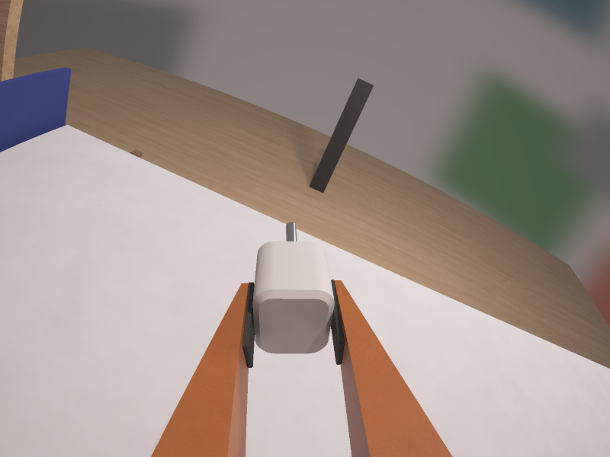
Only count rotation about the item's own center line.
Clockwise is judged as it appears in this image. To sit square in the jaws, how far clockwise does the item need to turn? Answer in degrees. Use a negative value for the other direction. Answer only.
-3
